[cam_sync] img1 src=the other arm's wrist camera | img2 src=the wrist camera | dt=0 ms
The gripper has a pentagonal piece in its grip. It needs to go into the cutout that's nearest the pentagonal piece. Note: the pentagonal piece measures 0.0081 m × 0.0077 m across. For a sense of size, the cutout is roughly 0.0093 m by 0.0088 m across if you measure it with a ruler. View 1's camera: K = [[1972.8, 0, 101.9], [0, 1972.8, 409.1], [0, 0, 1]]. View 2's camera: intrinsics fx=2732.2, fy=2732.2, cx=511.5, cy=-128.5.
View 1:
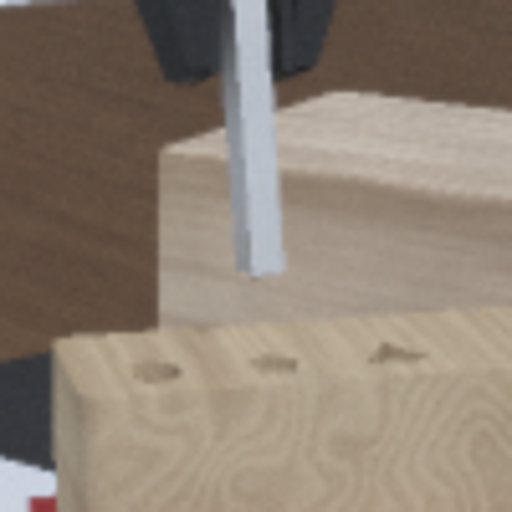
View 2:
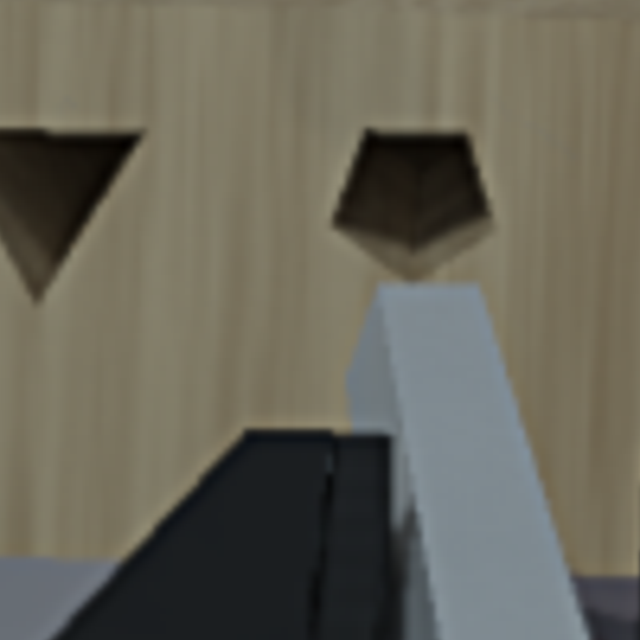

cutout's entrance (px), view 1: (273, 363)
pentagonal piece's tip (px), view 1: (262, 272)
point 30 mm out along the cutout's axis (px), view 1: (277, 184)
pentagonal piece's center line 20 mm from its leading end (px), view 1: (254, 152)
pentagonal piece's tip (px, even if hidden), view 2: (426, 347)
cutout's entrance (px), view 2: (413, 201)
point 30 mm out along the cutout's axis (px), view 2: (397, 361)
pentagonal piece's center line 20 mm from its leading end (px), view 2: (456, 483)
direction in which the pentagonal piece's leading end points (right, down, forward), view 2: [-0.10, -0.12, 0.99]
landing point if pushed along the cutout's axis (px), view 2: (431, 272)
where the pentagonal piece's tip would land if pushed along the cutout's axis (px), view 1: (260, 356)
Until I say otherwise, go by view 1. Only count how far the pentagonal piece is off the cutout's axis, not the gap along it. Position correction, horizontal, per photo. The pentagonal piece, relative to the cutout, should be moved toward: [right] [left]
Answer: Right
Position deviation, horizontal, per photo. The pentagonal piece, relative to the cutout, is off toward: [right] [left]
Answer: Left
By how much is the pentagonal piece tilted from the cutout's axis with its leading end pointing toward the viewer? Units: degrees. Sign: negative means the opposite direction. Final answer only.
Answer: -1
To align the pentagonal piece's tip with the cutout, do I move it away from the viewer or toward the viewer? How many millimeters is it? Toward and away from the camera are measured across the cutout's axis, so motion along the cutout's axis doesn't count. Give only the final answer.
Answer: toward, 3.5 mm
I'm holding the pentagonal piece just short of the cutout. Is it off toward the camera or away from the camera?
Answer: It's off away from the camera.
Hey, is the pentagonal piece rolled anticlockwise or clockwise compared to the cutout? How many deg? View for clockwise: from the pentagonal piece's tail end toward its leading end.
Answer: anticlockwise, 1°
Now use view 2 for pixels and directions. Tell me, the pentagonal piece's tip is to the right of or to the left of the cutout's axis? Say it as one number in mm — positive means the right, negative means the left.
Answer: +1.0
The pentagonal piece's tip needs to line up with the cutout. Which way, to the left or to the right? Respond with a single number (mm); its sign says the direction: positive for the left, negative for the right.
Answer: +1.0
